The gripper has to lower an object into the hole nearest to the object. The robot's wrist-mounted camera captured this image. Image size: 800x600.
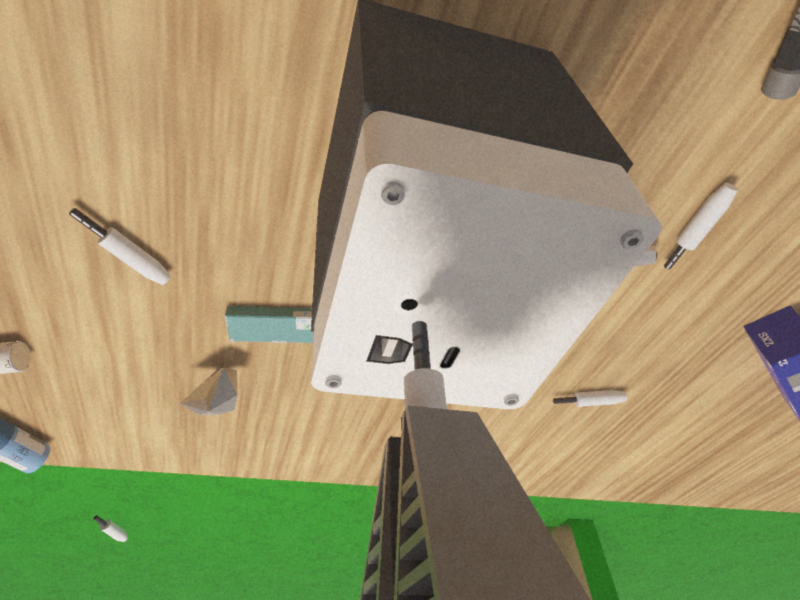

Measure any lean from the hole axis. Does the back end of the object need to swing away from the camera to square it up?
No
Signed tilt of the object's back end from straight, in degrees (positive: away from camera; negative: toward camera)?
+5°
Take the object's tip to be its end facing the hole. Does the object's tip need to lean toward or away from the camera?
It needs to lean away from the camera.
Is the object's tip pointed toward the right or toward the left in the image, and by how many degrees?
Toward the right, 2°
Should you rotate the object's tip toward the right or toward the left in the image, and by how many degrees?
Toward the left, 2°
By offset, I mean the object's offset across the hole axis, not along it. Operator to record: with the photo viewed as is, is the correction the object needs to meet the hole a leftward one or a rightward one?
Leftward
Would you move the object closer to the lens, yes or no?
Yes
